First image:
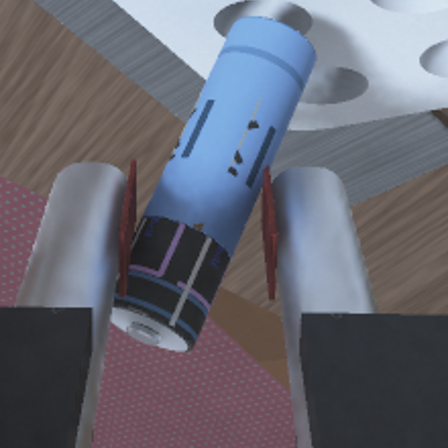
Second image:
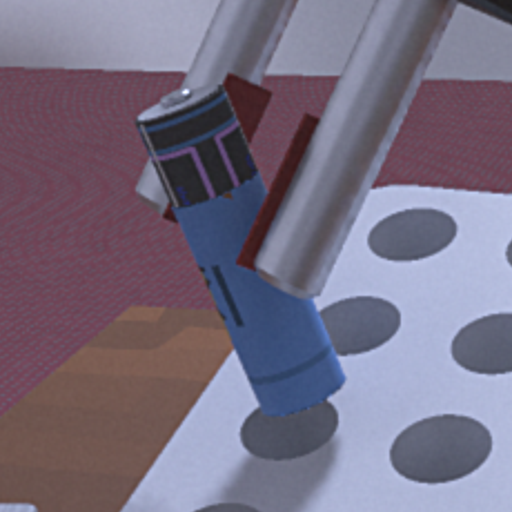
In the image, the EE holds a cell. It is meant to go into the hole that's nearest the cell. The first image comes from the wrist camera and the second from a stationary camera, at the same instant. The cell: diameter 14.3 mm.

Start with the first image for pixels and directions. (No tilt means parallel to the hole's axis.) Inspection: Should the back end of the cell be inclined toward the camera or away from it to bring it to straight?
The back end should be inclined 4° away from the camera.

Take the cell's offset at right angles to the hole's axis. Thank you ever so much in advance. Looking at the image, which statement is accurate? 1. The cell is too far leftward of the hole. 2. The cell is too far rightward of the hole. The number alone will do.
2

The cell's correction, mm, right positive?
-1.9 mm

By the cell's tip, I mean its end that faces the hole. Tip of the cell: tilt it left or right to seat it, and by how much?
Left by 22°

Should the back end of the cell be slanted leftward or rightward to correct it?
It should be slanted rightward.

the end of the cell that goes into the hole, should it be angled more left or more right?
left

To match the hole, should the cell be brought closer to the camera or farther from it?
Farther

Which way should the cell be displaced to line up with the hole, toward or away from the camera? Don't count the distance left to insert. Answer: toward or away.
away
